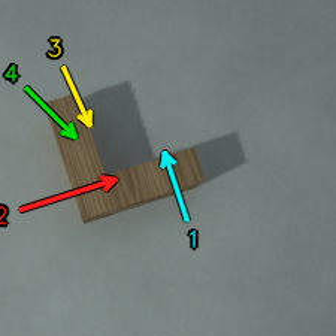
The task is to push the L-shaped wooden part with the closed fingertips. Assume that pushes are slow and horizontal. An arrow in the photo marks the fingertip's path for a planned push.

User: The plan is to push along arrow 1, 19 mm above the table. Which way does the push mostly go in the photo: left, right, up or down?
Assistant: up

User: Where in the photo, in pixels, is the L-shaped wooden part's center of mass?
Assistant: (111, 170)

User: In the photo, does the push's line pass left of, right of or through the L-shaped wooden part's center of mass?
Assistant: Right of it

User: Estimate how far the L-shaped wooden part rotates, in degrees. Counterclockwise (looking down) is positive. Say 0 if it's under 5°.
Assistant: 33
